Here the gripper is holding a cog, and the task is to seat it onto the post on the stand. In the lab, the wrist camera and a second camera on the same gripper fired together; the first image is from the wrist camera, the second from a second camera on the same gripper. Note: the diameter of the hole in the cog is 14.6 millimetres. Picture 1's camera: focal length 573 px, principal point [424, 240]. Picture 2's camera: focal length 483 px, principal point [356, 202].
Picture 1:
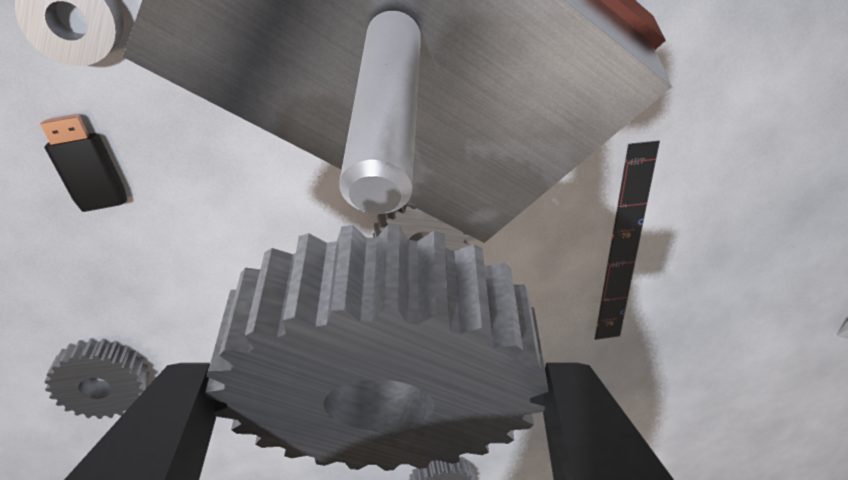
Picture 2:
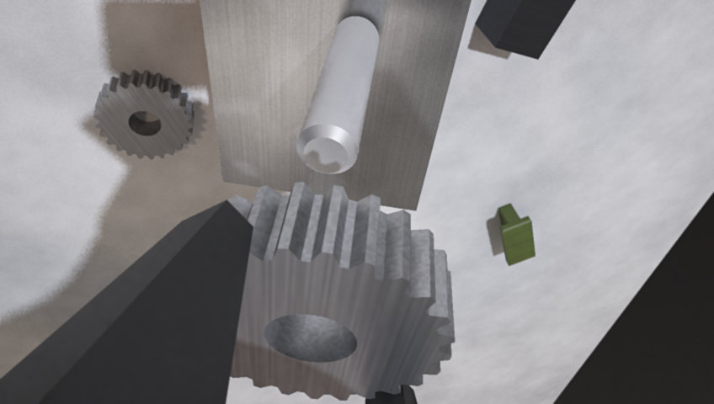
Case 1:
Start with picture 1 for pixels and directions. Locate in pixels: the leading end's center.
[382, 329]

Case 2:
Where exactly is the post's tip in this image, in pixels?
[374, 195]

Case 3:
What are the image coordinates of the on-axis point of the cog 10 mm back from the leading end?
[379, 391]

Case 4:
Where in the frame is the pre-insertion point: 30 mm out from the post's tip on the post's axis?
[358, 332]

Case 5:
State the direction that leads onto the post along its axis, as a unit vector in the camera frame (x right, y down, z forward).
[0.02, -0.74, 0.67]

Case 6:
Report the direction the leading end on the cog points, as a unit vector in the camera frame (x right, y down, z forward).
[-0.01, -0.74, 0.68]

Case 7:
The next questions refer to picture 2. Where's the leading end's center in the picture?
[321, 276]

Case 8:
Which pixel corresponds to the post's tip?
[325, 155]

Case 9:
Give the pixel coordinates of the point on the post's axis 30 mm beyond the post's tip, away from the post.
[297, 261]

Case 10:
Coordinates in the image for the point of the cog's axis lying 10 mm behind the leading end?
[312, 327]

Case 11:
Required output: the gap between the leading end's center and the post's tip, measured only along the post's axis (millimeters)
31.2 mm

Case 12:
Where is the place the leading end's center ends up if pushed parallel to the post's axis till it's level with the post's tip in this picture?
[345, 164]

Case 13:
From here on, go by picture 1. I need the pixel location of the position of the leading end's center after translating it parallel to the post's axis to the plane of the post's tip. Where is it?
[395, 185]

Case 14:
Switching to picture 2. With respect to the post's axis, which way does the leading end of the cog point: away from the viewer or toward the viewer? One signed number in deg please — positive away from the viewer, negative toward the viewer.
-1

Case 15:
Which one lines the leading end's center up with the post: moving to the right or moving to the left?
left

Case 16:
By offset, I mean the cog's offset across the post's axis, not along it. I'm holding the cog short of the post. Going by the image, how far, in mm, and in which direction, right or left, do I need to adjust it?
4.6 mm, left

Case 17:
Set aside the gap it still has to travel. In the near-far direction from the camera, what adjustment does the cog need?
Move it nearer the camera.

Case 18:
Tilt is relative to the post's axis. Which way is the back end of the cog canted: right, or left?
It's canted right.

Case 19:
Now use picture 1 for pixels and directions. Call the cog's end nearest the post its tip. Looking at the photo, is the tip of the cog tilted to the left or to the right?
To the left.

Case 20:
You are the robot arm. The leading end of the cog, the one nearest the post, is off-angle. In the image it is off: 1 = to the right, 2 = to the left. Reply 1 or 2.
2

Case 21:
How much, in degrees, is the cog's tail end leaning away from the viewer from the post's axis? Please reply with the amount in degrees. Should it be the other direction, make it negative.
-1
